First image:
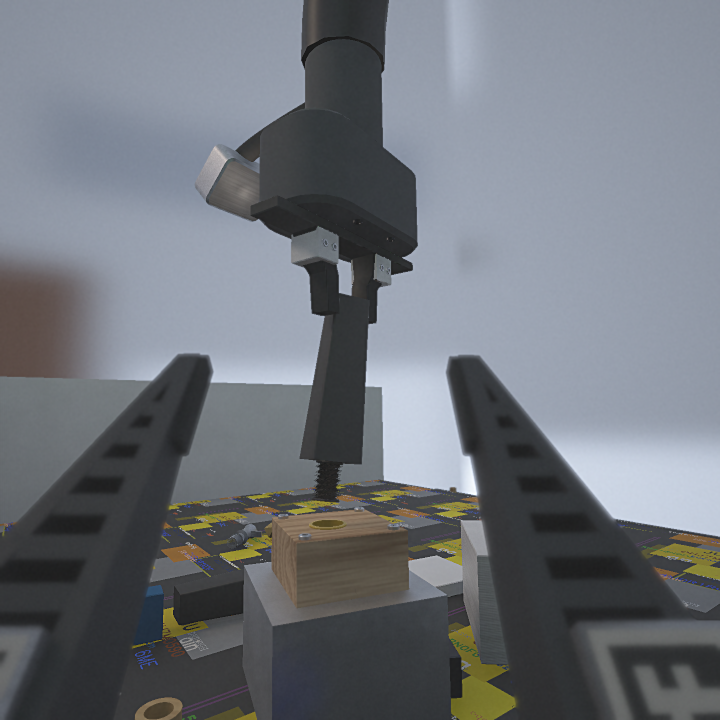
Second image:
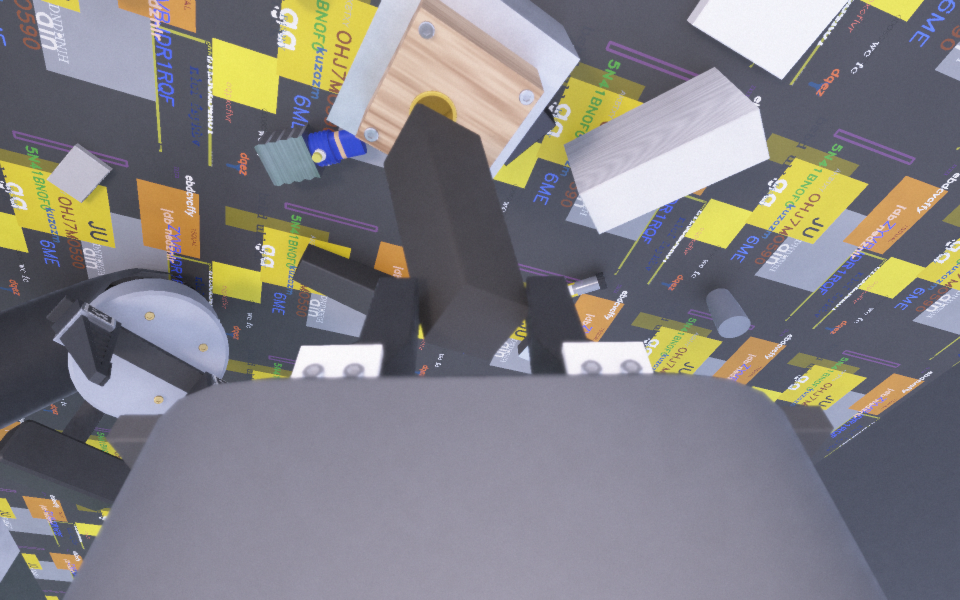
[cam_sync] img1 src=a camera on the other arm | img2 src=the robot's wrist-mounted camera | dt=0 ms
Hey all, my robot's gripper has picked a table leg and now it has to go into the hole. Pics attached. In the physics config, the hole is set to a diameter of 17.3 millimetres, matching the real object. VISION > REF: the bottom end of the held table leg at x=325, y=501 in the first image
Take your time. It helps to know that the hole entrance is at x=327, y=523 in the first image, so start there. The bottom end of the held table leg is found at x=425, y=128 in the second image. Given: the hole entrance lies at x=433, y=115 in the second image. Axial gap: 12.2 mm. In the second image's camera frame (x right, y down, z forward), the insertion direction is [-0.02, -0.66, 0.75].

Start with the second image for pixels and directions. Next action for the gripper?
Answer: Tilt the table leg's back end 9.8° to the left, pivoting on its leading end. Move the table leg 2 mm to the right and 1 mm toward the viewer. Then push it straight in.
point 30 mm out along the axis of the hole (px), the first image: x=327, y=467
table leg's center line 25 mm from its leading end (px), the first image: x=330, y=454
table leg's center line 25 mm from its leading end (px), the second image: x=433, y=156
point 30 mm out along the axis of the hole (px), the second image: x=429, y=146
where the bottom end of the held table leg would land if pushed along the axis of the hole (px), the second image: x=427, y=116
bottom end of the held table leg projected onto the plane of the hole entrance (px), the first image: x=325, y=524
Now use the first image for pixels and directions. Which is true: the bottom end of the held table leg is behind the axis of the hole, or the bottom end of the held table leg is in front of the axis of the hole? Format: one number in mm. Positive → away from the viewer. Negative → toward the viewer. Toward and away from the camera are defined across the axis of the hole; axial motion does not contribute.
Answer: -2
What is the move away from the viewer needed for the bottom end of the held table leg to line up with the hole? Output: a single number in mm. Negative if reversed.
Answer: 2
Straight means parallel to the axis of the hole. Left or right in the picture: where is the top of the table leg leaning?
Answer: Right
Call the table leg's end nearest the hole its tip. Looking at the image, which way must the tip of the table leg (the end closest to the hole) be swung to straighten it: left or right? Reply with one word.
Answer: right
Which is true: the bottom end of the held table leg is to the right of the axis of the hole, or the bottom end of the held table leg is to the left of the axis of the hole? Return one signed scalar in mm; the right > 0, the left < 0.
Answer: -1
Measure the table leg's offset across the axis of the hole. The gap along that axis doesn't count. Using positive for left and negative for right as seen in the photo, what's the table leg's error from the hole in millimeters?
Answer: +1 mm
